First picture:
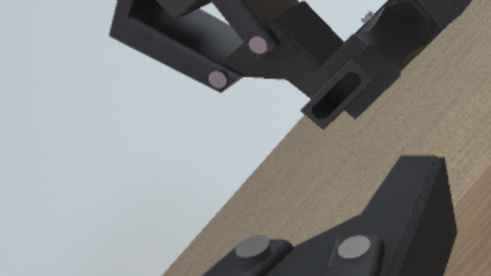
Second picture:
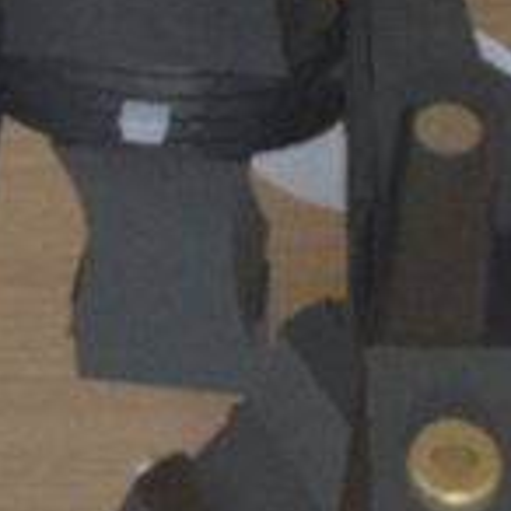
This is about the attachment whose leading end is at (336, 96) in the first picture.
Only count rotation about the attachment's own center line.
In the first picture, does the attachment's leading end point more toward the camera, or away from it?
toward
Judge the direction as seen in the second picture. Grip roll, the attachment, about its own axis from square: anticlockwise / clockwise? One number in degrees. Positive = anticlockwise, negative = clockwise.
-5
